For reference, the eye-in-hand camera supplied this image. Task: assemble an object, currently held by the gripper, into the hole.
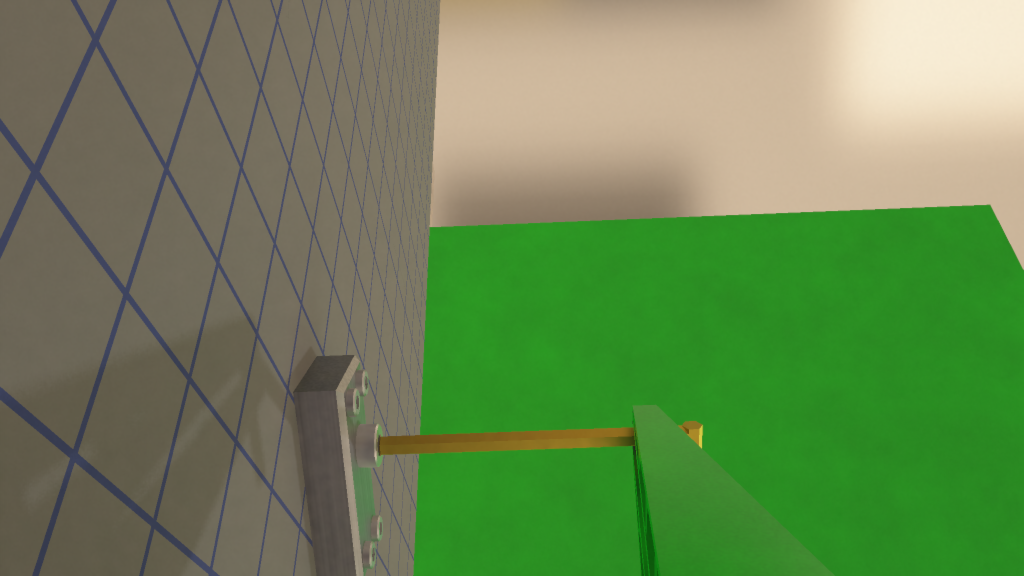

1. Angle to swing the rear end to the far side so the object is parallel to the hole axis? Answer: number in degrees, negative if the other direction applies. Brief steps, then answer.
If it were straight, the object would be seen about 80° from end-on
It's seen about 80° from end-on
Its rear end leans 80 - 80 = 0°
Answer: 0
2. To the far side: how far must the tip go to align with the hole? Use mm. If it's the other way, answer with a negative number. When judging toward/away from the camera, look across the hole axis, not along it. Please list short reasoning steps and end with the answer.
Tip at (380, 445), hole at (379, 445)
Gap along the axis ≈ 0.2 mm
Pushed straight in, it lands at (379, 445)
Its miss has a component of 0.0 px to the near side
Scale that way ≈ 0.74 px/mm
Offset = 0.0 / 0.74 = 0.0 mm
Answer: 0.0
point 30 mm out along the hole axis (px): (500, 440)
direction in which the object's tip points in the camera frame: [-1.00, 0.04, 0.01]
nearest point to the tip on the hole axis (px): (380, 445)
